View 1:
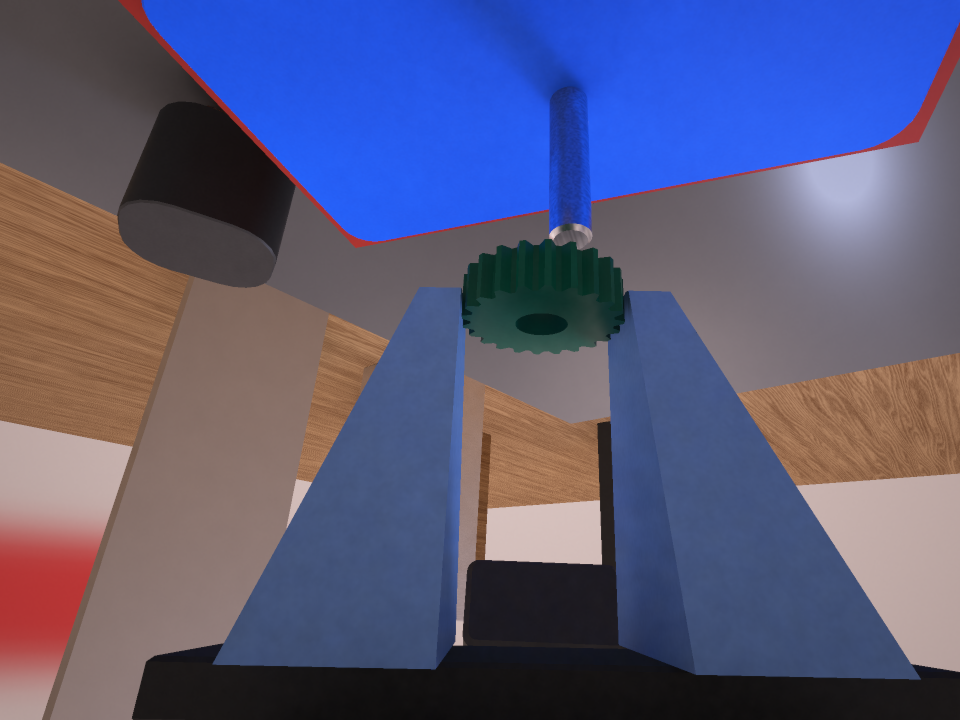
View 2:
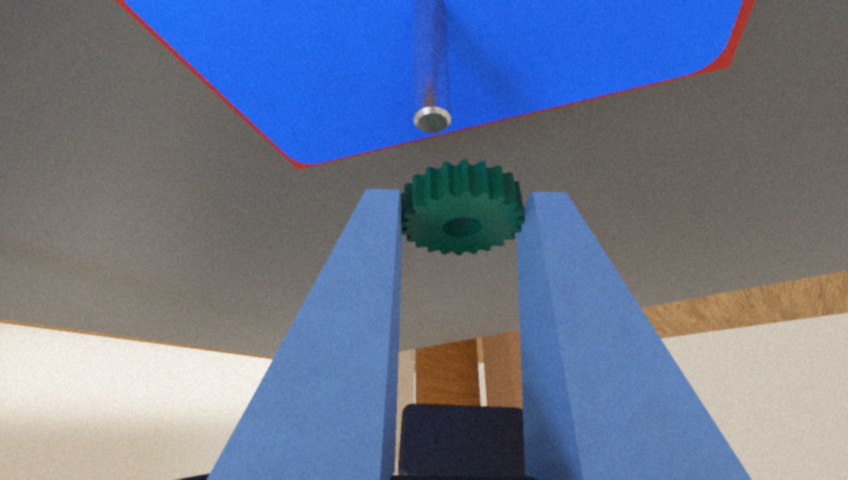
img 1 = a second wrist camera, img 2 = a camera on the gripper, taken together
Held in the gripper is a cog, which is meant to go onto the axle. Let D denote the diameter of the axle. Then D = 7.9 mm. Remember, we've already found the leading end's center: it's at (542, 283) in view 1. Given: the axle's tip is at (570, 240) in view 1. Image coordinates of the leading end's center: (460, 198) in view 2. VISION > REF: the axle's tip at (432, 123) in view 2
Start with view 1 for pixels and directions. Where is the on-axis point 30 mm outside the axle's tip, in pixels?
(573, 395)
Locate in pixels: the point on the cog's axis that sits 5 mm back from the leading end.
(541, 311)
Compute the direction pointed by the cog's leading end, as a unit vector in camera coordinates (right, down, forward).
[0.05, -0.93, 0.36]
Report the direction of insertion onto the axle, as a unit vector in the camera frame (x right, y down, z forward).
[0.05, -0.91, 0.41]
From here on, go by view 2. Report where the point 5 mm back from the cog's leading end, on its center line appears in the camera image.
(461, 218)
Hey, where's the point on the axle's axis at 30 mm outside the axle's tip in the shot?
(435, 255)
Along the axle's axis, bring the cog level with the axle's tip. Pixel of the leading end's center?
(457, 144)
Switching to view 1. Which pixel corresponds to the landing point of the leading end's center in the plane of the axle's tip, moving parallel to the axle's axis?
(542, 214)
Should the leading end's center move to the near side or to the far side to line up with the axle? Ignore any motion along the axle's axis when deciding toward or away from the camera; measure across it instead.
Far side
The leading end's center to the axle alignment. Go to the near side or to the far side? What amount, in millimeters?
Far side, 7.7 mm
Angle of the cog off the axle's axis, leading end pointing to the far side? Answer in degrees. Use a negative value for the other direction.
-3
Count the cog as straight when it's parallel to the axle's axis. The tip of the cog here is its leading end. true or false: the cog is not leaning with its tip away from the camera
true
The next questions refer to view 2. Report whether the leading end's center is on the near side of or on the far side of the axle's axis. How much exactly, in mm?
Far side, 7.5 mm
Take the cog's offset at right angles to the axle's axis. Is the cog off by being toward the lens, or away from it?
Away from the lens, 7.5 mm.
